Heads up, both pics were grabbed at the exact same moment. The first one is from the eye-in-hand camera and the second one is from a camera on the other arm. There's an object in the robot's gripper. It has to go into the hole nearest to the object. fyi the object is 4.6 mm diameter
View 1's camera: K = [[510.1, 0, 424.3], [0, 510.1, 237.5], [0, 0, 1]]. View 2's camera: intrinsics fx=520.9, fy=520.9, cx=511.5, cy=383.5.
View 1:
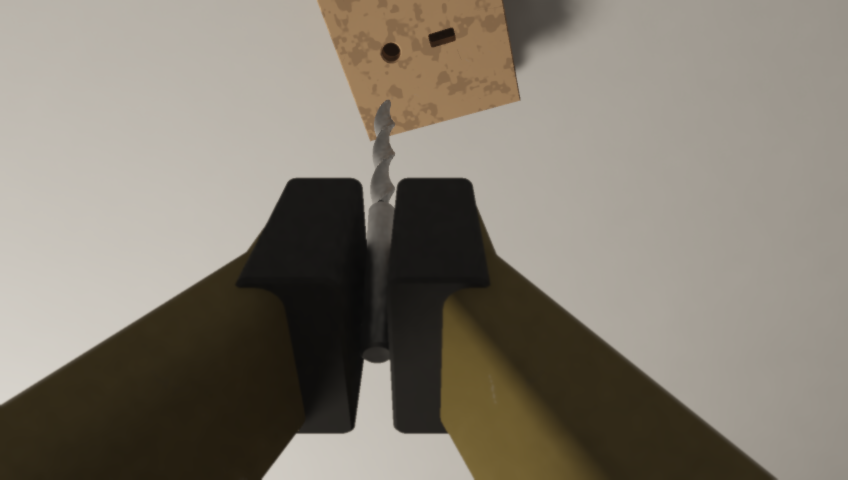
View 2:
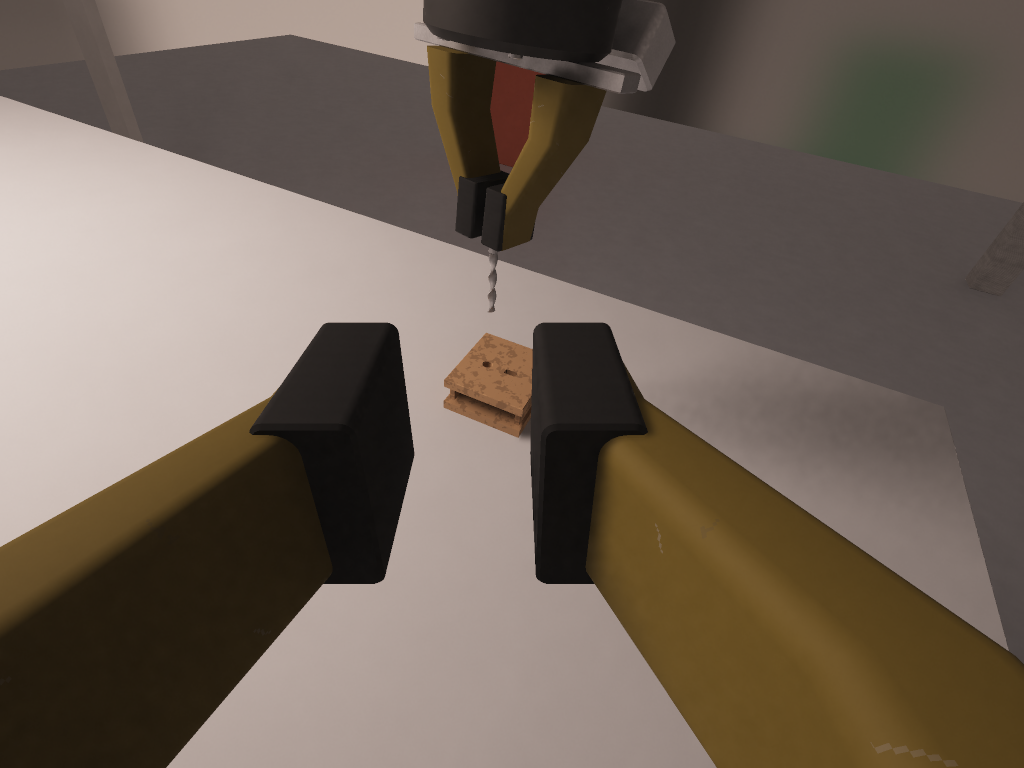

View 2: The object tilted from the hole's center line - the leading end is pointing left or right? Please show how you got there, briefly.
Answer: Leading end at [491, 311]
30 mm back along its center line: [493, 262]
If it were straight, that would be at [496, 259]
The difference has a component of 2.8 px left
At about 2.05 px/mm, that's 2.8 / 2.05 = 1.4 mm
Its back end leans asin(1.4 / 30) = 3° that way, so its leading end points right
=> Right
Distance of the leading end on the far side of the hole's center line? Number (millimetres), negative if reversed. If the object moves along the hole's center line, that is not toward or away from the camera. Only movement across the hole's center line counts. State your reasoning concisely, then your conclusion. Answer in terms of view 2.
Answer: View 2: leading end at [491, 311], hole at [487, 364]
View 1: leading end at [385, 108], hole at [391, 52]
Let g be the gap along the axis, d the offset away from view 2's camera, and s the offset to the right in view 2
s ≈ -0.7 mm
In view 2 it looks 28.1 mm out along the axis: 0.77 g + 0.63 d = 28.1
In view 1 it looks 11.7 mm out along the axis: 0.29 g - 0.64 d - 0.71 s = 11.7
Solving: g = 37.1 mm, d = -0.7 mm
=> -0.7
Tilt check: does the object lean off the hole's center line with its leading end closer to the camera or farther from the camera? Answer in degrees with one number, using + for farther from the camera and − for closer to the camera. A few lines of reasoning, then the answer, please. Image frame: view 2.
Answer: Leading end at [491, 311]
30 mm back along its center line: [493, 262]
If it were straight, that would be at [496, 259]
The difference has a component of 2.8 px closer to the camera
At about 0.99 px/mm, that's 2.8 / 0.99 = 2.8 mm
Its back end leans asin(2.8 / 30) = 5° that way, so its leading end points farther from the camera
=> 5
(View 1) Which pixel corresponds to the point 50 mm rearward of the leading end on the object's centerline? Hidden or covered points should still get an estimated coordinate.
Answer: [380, 269]
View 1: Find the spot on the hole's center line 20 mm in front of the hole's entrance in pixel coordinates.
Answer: [388, 77]
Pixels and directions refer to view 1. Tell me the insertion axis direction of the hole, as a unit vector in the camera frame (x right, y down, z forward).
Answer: [-0.02, -0.59, 0.80]
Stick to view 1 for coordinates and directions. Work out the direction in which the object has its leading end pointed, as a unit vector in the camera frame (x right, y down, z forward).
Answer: [-0.04, -0.67, 0.74]
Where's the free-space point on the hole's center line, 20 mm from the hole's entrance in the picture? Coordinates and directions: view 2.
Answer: [490, 336]
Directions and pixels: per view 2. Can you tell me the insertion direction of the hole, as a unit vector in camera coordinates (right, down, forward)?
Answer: [-0.10, 0.75, 0.66]
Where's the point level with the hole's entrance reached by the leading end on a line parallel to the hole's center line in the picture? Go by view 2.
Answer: [486, 365]
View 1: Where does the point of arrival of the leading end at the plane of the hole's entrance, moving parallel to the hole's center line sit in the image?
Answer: [391, 56]
